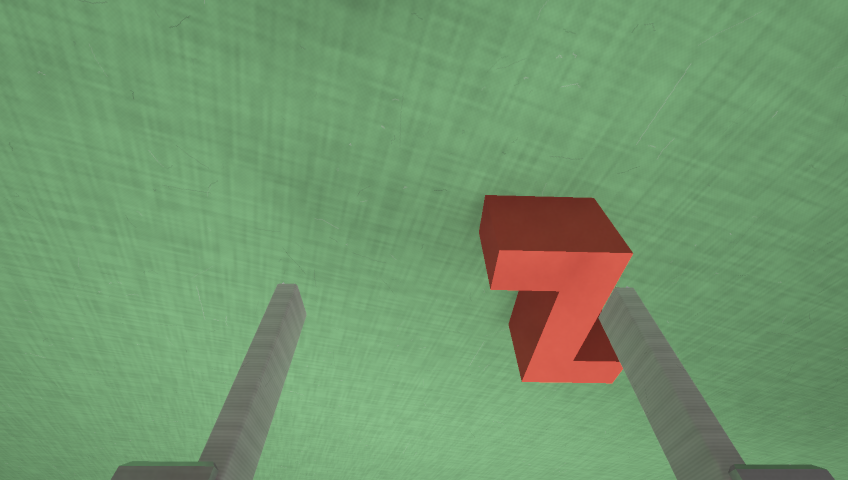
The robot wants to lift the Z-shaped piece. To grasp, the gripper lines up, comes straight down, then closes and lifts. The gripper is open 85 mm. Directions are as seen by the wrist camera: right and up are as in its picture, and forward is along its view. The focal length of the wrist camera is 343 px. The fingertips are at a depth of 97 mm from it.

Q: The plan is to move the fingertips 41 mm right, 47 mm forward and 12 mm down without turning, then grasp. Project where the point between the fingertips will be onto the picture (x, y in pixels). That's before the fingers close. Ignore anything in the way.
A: [543, 307]

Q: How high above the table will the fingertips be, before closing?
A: 20 mm

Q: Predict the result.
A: It's held firmly, and lifts cleanly.
